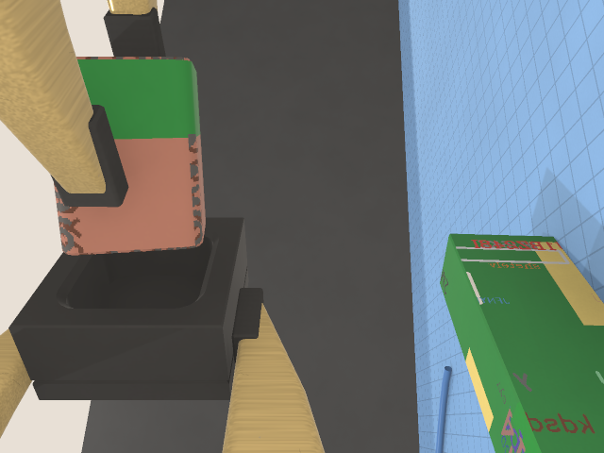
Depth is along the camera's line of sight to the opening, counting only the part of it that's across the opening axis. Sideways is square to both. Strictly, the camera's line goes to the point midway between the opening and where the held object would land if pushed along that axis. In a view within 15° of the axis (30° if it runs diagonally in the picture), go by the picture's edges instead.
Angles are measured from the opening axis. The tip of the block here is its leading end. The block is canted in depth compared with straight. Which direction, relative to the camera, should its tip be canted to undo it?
Away from the camera
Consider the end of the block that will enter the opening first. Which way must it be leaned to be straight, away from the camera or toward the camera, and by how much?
Away from the camera, 18.6°
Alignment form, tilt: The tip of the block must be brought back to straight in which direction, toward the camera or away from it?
The tip must be brought back 18.6° away from the camera.
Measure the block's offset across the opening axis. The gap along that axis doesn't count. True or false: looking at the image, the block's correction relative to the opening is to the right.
False
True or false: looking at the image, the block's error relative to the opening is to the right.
True
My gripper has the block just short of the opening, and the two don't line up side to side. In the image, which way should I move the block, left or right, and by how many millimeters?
Left, 0.7 mm
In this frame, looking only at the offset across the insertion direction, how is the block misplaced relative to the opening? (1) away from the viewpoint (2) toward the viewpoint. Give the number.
2
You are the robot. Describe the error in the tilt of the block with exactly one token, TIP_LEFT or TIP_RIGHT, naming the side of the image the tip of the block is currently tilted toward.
TIP_LEFT
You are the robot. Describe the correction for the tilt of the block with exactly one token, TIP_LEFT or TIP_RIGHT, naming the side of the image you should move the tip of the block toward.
TIP_RIGHT
